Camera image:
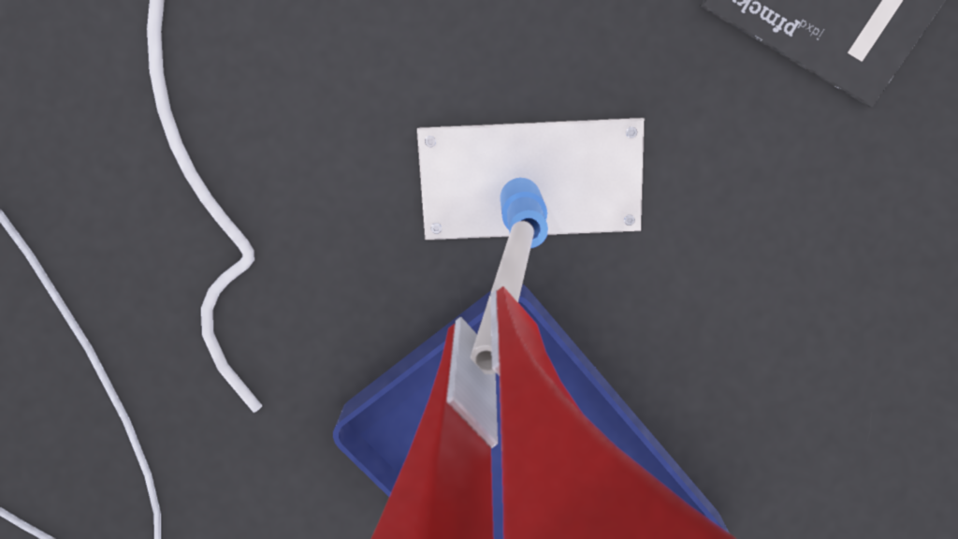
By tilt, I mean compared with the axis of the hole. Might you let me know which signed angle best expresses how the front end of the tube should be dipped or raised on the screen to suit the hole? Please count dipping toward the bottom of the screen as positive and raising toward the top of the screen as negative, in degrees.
+6°

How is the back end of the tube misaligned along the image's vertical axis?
Tilted down

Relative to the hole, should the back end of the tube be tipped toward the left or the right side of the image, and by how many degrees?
Toward the right side, 9 degrees

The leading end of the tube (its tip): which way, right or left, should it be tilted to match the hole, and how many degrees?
Left, 9°

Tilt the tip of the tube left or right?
Left

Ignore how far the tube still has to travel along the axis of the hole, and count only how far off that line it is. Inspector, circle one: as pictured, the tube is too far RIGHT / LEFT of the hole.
Left

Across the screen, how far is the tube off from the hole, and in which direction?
2.5 mm to the left

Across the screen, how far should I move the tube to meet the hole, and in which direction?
2.5 mm to the right
